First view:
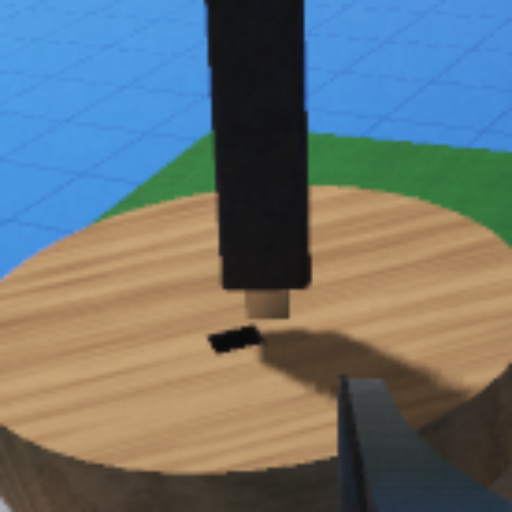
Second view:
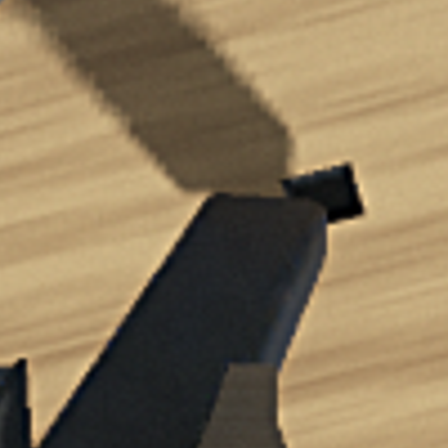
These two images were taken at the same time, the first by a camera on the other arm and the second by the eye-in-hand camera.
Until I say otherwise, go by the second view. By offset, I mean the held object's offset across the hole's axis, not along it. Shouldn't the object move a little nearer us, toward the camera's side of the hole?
Yes

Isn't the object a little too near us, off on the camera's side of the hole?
No

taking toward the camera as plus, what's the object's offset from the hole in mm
-2.6 mm

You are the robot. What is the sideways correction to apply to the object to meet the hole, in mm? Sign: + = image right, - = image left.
+4.3 mm

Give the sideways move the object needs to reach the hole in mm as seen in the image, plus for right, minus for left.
+4.3 mm

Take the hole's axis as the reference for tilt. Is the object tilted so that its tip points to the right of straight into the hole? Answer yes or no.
yes

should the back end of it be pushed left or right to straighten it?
right

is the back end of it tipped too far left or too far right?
left

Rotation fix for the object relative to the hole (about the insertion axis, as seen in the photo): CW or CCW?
CCW

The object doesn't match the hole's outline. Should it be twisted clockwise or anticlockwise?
anticlockwise

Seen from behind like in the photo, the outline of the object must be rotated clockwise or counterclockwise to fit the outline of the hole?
counterclockwise

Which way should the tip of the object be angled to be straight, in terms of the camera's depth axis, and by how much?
Away from the camera, 2°
